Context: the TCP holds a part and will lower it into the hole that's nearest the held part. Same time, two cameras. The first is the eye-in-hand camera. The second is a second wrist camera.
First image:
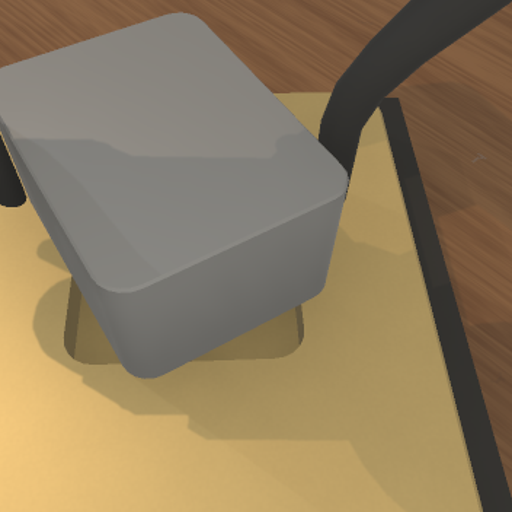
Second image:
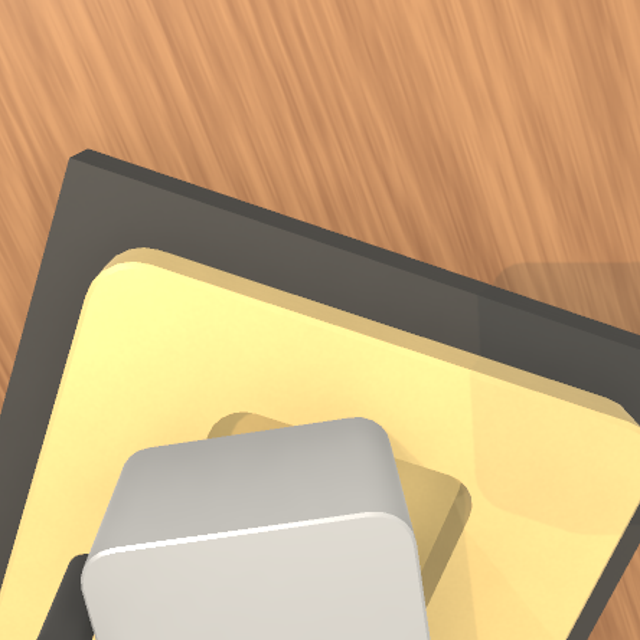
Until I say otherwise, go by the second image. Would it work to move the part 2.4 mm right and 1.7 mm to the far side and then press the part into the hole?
No. Turn the part 29° clockwise, as seen from its rear end. Then make that move, and push it straight in.

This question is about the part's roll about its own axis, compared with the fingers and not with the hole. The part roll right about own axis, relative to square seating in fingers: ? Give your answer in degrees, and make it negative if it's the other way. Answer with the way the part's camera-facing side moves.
-31
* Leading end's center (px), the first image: [171, 234]
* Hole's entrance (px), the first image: [185, 238]
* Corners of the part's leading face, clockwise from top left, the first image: [22, 187], [197, 120], [336, 286], [136, 390]
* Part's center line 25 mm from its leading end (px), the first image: [157, 134]
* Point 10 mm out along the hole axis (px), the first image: [181, 203]
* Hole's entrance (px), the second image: [293, 590]
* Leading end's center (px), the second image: [279, 581]
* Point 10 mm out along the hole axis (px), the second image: [294, 632]
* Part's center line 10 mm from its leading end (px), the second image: [278, 624]
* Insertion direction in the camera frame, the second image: [0.02, -0.28, 0.96]
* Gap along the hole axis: 0.1 mm
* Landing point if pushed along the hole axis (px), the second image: [279, 581]
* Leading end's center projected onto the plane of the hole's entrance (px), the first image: [171, 235]

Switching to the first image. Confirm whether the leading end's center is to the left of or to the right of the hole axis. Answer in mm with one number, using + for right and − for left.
-2.7

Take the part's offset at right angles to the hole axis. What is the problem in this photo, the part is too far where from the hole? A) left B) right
A
